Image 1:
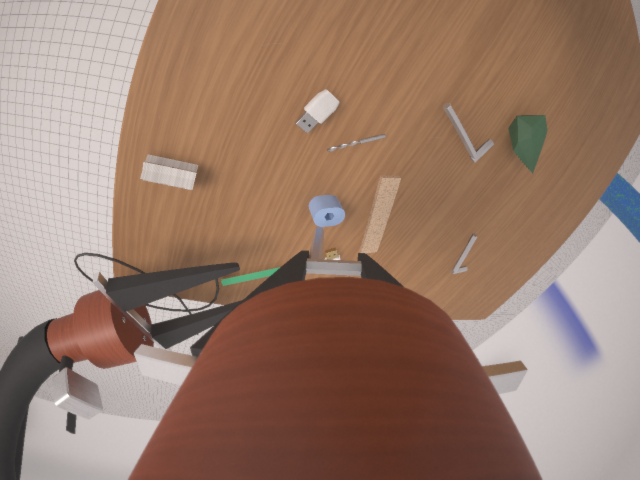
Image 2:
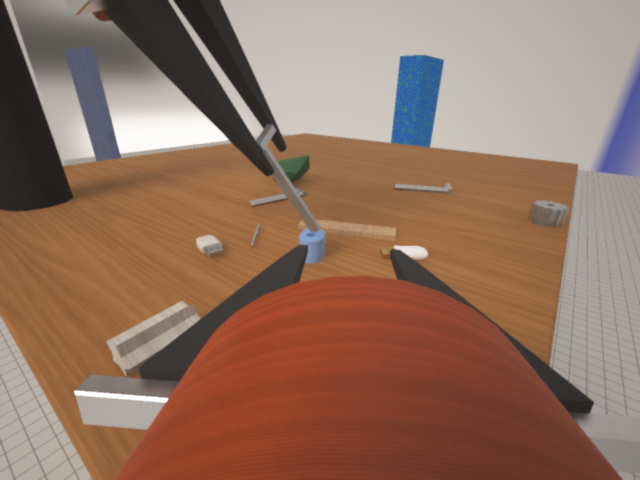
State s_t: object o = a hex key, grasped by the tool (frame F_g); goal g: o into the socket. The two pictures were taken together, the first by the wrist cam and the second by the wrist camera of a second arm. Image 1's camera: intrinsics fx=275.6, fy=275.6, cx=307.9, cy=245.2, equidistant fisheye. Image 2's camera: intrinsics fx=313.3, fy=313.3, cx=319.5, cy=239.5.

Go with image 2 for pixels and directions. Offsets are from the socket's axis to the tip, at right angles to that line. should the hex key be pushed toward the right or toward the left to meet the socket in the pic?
toward the left
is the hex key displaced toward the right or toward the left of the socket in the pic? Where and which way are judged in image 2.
toward the right
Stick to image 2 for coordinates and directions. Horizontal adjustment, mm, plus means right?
-3.6 mm
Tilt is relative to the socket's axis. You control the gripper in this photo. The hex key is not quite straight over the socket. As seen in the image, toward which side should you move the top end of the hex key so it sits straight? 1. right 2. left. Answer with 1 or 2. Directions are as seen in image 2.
1
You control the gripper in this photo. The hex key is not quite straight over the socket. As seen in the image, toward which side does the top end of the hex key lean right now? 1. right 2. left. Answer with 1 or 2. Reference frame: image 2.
2
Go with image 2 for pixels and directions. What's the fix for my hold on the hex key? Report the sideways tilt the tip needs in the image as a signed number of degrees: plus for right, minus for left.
-29°
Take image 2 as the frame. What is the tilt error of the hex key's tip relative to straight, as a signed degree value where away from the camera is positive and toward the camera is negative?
+12°
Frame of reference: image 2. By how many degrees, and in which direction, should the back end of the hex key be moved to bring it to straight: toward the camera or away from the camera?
12°, away from the camera
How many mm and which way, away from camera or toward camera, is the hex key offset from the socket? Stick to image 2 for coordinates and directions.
12.3 mm toward the camera.
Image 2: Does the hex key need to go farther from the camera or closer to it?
Farther from the camera, by 12.3 mm.
